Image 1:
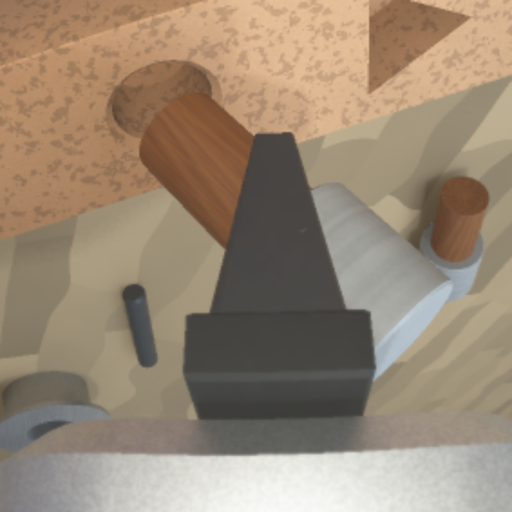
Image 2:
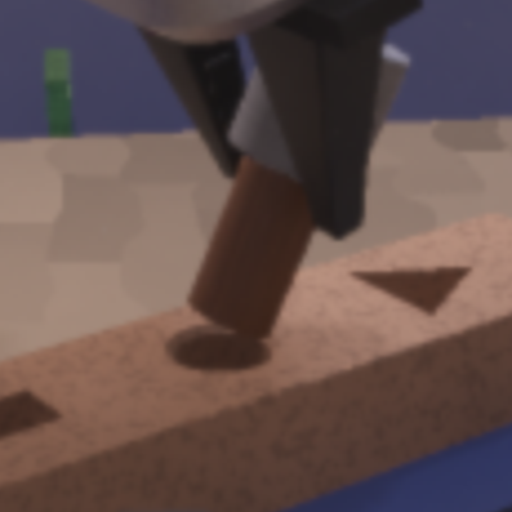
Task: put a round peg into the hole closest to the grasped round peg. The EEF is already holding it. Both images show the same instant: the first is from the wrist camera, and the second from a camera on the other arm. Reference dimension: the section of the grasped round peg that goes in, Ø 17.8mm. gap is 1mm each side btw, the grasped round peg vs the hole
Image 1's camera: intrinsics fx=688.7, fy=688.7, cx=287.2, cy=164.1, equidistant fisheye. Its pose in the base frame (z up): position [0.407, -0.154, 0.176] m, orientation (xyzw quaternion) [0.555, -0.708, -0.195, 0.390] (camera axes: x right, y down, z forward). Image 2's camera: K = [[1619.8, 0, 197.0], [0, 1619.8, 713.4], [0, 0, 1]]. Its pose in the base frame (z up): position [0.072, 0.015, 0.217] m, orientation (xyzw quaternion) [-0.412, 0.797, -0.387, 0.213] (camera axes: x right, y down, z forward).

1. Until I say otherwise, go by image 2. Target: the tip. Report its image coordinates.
(229, 316)

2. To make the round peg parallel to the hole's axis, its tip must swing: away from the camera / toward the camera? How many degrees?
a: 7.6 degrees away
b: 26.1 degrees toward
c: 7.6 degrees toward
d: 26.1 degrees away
a

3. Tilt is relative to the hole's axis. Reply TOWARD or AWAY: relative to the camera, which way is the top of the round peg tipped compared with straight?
AWAY

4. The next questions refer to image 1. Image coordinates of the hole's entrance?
(164, 108)

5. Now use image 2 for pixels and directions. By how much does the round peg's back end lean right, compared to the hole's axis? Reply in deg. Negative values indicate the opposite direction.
22.6

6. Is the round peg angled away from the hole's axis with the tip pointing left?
Yes

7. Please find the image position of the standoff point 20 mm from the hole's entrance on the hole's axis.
(221, 248)

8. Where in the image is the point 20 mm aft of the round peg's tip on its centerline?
(269, 219)

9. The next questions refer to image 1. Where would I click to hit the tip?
(178, 132)

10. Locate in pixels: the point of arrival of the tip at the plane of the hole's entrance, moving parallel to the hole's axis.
(170, 109)

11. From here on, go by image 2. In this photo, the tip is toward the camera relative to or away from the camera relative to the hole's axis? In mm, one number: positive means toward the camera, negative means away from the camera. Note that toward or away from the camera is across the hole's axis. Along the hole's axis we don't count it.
0

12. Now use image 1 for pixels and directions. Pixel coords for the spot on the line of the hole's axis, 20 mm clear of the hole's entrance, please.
(190, 184)

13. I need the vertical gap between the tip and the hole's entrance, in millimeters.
6

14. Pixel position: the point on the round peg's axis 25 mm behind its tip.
(267, 218)

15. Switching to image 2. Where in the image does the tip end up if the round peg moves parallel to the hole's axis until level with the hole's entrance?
(229, 346)

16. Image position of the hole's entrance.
(222, 346)

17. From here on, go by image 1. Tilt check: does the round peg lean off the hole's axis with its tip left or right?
Left

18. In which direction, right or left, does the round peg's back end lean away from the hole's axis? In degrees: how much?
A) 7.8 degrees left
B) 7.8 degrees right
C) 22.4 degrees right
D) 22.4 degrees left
C
